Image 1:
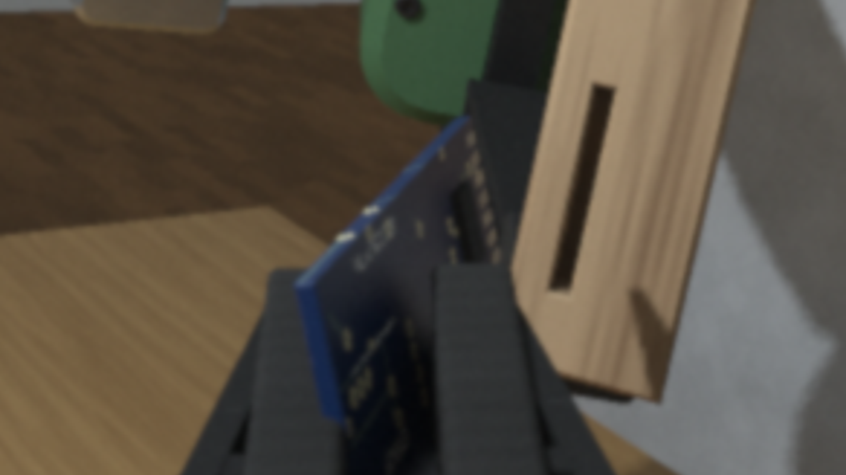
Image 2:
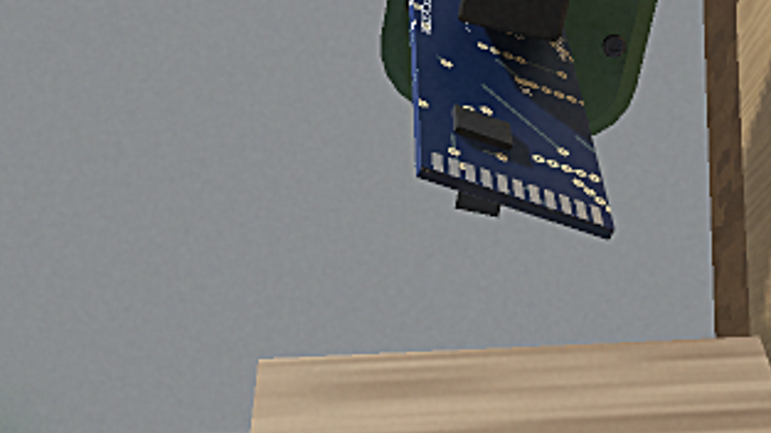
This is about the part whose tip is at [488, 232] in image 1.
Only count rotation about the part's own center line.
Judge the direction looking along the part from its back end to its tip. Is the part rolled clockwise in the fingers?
no
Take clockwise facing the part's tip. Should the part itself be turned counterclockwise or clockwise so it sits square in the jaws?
counterclockwise
